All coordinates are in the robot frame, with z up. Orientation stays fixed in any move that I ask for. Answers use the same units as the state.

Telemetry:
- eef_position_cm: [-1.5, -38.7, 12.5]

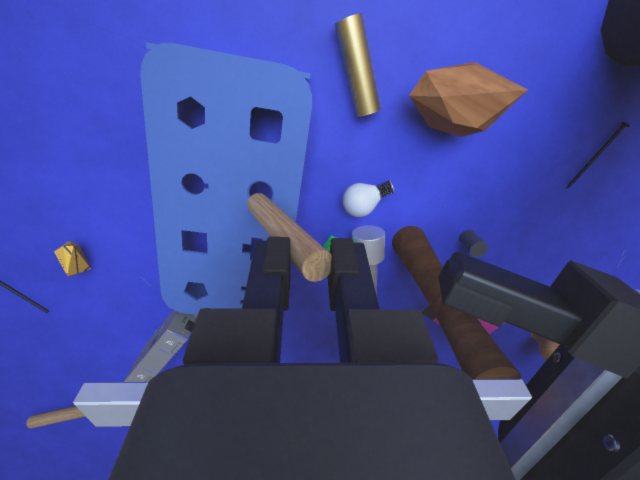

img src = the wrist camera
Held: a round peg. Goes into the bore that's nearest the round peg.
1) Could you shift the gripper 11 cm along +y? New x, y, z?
[-1.5, -27.7, 12.5]
